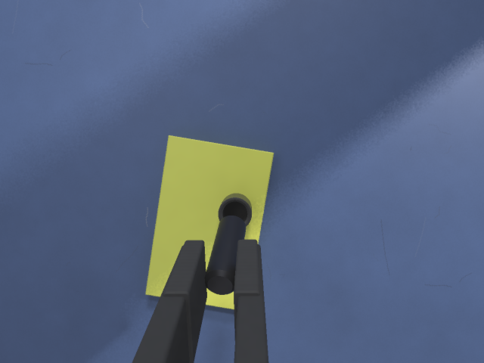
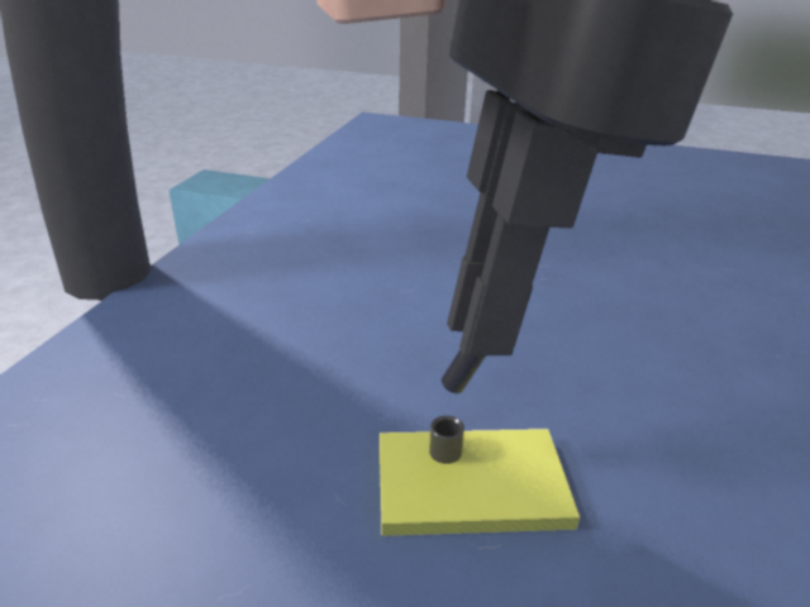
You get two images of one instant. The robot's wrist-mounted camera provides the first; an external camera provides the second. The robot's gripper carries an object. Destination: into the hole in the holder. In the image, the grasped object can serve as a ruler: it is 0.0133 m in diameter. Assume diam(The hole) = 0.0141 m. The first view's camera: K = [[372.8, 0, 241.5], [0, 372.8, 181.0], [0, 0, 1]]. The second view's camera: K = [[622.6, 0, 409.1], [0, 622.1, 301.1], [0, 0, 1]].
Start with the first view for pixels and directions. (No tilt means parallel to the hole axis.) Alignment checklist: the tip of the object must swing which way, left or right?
left

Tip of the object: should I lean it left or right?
Left.

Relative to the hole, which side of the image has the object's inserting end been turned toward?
Right

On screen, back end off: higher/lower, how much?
Lower, 23.4°
